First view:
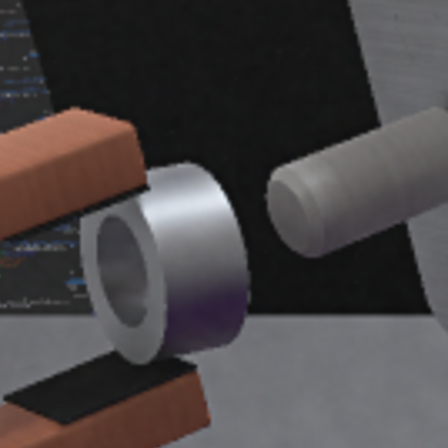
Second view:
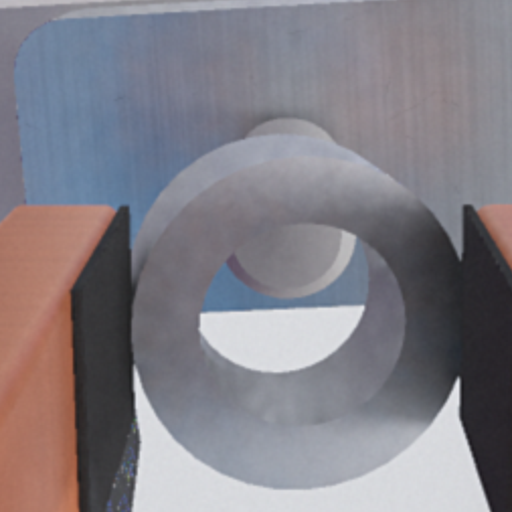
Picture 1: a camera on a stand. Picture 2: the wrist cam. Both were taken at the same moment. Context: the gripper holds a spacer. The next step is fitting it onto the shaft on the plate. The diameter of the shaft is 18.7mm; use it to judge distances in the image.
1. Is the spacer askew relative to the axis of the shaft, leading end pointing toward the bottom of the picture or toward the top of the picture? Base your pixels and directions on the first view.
down

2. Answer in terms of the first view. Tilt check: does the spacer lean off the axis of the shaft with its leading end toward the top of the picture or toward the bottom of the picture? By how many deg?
10° down

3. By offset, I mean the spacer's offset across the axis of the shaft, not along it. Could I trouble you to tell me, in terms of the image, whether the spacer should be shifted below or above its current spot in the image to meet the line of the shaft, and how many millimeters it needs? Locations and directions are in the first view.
Above, 0.8 mm

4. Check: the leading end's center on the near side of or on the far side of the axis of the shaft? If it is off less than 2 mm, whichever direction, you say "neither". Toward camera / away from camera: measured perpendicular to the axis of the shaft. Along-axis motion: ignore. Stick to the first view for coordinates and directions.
neither
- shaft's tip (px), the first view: (288, 216)
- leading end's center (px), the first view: (204, 254)
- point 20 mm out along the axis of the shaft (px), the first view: (198, 252)
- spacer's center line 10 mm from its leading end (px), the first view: (156, 264)
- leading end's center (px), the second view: (279, 283)
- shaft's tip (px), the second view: (286, 235)
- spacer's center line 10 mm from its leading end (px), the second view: (292, 307)
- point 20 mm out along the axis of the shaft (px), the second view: (285, 282)
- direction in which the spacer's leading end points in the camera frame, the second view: [-0.11, -0.12, 0.99]
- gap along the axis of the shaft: 0.0191 m
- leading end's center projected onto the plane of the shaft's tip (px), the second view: (280, 238)
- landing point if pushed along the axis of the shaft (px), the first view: (290, 220)
